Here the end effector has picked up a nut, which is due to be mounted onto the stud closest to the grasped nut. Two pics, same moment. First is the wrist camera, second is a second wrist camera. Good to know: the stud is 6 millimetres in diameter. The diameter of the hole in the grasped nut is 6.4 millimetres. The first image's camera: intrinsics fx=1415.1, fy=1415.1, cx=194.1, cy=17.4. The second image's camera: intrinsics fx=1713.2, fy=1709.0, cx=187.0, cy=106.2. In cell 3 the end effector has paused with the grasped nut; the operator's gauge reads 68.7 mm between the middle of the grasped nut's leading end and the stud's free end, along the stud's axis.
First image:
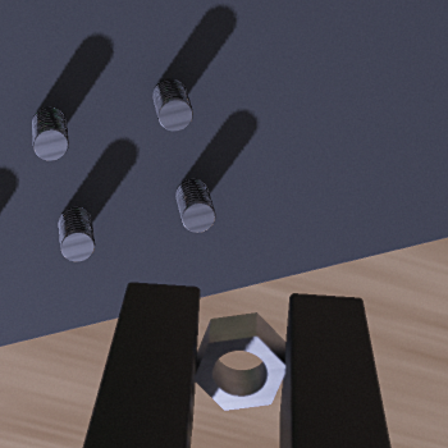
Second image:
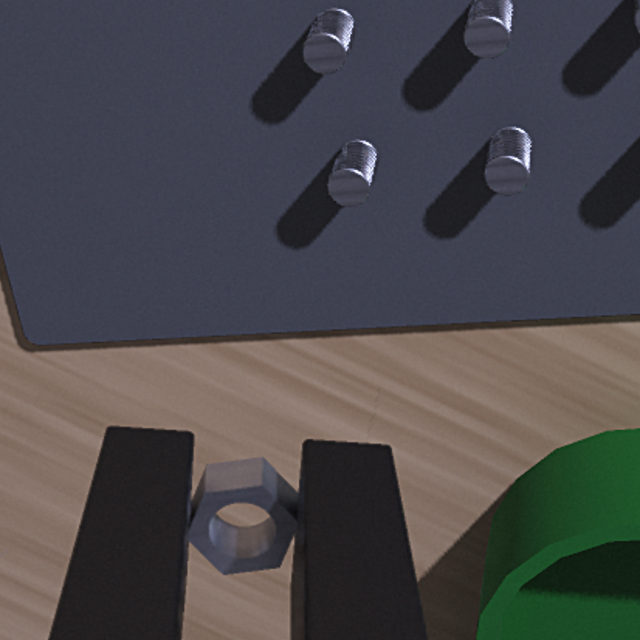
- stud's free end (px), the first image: (175, 115)
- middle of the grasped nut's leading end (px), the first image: (241, 347)
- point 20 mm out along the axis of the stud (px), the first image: (190, 168)
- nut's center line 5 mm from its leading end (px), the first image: (240, 373)
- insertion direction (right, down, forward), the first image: [-0.13, -0.34, 0.93]
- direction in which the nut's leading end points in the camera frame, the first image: [0.05, -0.38, 0.92]
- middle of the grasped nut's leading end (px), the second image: (243, 499)
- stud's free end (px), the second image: (348, 188)
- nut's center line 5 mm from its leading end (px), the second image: (242, 530)
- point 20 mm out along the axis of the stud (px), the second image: (324, 260)
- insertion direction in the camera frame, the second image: [0.23, -0.40, 0.88]
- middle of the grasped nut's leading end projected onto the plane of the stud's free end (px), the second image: (348, 188)
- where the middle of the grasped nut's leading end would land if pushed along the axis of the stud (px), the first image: (176, 115)

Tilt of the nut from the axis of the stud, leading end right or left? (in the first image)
right

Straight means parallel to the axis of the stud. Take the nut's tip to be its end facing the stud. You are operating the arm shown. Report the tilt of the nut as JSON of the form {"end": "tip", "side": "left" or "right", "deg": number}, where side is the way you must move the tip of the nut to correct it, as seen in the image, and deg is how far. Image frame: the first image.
{"end": "tip", "side": "left", "deg": 11}
